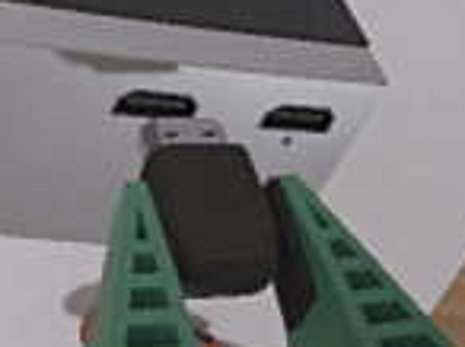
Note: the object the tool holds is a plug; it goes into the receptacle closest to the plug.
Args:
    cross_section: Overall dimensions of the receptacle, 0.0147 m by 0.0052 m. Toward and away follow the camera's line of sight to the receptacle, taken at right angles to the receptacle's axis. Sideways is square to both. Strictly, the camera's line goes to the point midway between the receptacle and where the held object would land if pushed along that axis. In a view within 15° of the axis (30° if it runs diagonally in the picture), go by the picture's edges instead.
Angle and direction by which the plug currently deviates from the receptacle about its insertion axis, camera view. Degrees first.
9° counterclockwise
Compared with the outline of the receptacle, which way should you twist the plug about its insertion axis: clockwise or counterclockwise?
Twist it clockwise.
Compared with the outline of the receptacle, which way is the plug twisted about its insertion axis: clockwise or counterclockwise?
It's twisted counterclockwise.
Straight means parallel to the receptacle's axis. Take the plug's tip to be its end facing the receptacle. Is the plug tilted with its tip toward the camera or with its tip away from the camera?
It's tilted 3° with its tip away from the camera.
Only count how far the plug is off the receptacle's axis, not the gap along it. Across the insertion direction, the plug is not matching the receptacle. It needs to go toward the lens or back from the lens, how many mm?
Back from the lens, 4.3 mm.
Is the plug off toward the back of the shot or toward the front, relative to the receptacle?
Toward the front
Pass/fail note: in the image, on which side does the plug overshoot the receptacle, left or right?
Right
